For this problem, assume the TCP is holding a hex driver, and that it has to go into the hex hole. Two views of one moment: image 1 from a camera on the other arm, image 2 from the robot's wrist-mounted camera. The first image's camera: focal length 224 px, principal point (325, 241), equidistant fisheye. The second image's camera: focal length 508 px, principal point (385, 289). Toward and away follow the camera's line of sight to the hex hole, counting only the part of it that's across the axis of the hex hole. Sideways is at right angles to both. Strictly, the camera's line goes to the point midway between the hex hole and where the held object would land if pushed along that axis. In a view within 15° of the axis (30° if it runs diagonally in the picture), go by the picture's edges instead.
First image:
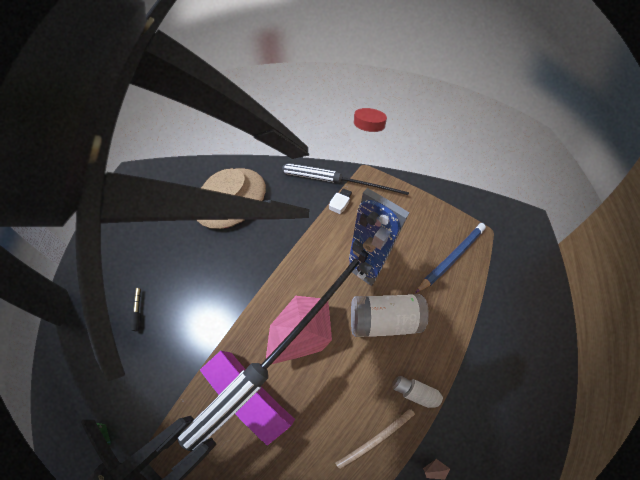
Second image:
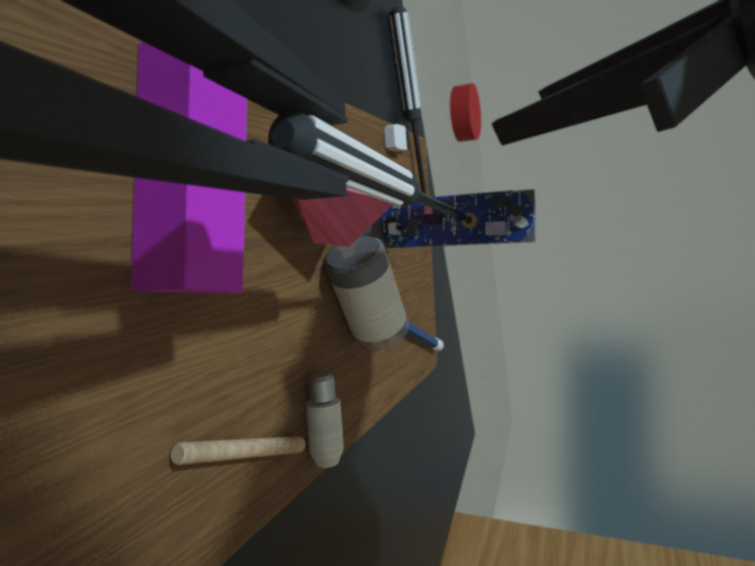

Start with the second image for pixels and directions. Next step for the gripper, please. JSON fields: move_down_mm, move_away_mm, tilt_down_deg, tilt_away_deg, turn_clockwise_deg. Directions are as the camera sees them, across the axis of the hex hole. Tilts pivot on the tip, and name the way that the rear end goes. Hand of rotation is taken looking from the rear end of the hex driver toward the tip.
{"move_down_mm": 0.2, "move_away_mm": 0.0, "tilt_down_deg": 0, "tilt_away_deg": 0, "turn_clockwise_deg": 0}
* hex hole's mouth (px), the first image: (367, 247)
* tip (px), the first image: (357, 260)
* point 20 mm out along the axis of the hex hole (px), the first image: (349, 270)
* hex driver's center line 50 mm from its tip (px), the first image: (303, 323)
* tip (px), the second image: (463, 217)
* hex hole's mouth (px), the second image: (468, 219)
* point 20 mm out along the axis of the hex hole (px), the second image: (458, 215)
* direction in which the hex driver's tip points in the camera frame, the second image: [0.39, -0.02, 0.92]
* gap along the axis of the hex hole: 12.0 mm
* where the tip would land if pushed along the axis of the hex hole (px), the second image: (468, 219)
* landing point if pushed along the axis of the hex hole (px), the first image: (367, 247)
